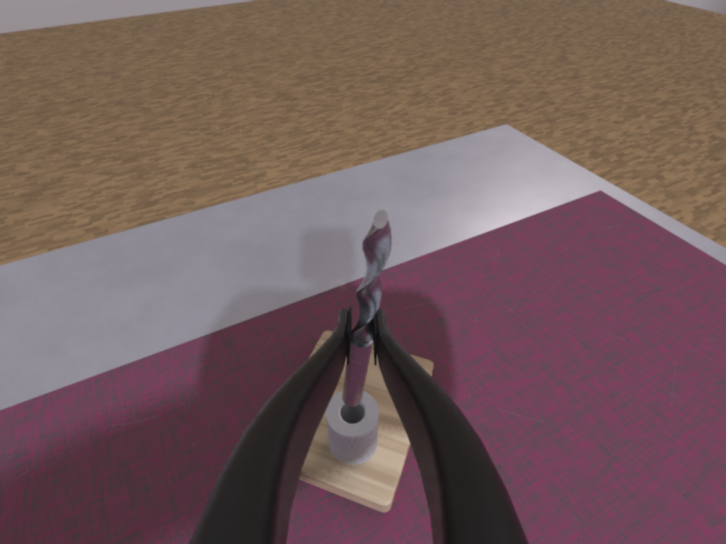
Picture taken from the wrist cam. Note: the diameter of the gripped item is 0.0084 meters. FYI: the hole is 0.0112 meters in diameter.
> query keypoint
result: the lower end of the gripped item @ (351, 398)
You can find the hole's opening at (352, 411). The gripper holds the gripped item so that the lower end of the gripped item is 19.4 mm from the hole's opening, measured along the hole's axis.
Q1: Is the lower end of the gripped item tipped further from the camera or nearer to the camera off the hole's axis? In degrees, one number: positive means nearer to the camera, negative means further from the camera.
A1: -3
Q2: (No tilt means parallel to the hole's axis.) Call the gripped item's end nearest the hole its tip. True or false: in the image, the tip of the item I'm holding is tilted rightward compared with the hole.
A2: False
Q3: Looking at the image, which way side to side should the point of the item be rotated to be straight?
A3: Right
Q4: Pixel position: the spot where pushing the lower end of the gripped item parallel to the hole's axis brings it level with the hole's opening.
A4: (352, 422)
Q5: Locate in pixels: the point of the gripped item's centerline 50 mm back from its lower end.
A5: (363, 324)
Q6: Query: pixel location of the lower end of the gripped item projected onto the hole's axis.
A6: (351, 387)
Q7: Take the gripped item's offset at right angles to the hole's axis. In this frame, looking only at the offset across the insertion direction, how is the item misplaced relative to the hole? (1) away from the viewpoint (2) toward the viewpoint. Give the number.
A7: 2
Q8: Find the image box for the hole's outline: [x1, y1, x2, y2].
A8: [340, 400, 364, 422]
